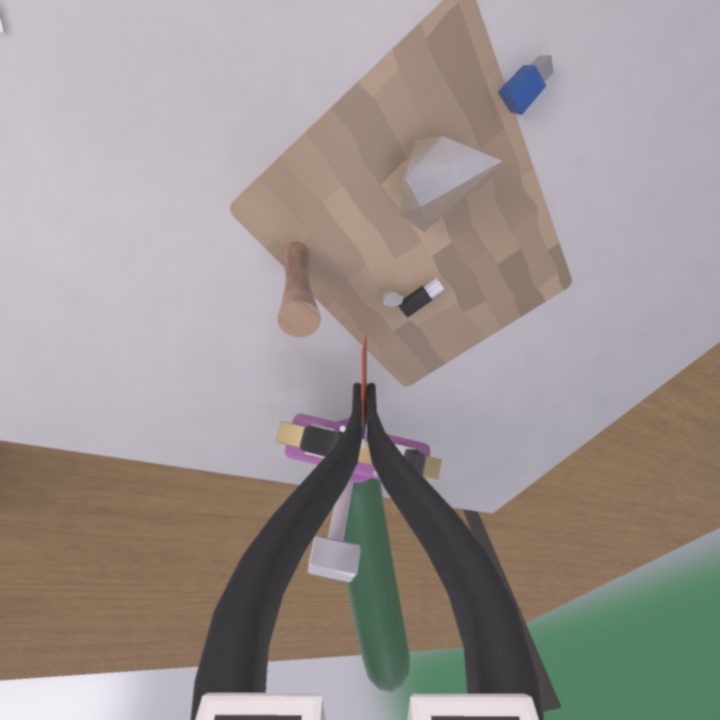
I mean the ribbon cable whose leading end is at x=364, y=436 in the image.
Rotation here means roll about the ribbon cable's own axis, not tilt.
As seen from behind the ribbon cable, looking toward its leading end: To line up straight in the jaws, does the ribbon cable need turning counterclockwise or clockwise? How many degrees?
5° counterclockwise
